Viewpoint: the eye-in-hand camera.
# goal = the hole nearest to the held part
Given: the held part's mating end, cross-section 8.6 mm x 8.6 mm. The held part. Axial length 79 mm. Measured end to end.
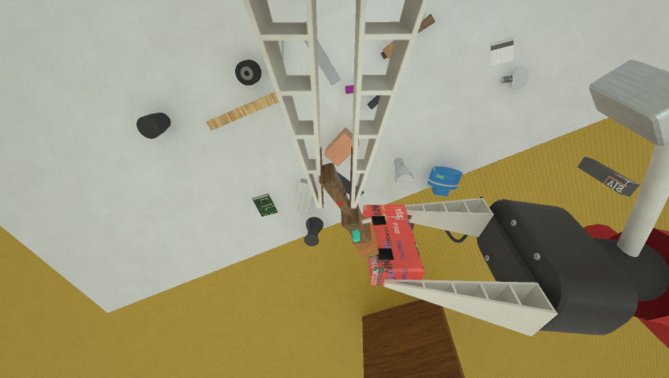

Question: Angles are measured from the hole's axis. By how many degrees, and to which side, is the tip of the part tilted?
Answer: 17° to the right
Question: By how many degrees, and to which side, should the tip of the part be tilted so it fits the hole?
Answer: 17° to the left
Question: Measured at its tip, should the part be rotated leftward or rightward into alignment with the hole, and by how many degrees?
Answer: Leftward, 17°
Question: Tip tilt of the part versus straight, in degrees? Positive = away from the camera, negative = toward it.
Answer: +17°
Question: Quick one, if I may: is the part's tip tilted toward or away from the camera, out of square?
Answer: Away
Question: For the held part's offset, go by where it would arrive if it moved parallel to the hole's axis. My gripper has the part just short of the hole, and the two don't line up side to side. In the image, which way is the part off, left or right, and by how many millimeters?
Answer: Left, 9.5 mm
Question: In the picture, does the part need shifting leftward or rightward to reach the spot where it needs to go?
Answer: It needs shifting rightward.
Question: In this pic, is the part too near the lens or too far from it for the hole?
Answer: Too near
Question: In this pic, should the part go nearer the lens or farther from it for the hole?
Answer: Farther
